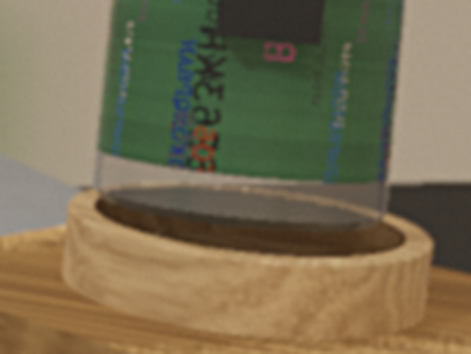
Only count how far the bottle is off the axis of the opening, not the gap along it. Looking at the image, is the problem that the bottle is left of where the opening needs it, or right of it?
It's left of it.
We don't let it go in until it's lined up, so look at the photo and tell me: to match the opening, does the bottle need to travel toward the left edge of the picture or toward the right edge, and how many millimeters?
Toward the right edge, 2.9 mm
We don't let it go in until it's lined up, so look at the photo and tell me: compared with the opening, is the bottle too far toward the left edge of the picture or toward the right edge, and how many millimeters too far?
Toward the left edge, 2.9 mm
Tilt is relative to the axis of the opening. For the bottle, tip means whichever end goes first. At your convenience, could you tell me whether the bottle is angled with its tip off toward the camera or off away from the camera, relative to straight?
Toward
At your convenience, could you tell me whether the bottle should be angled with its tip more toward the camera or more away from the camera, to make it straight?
Away
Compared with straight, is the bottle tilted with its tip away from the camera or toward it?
It's tilted with its tip toward the camera.
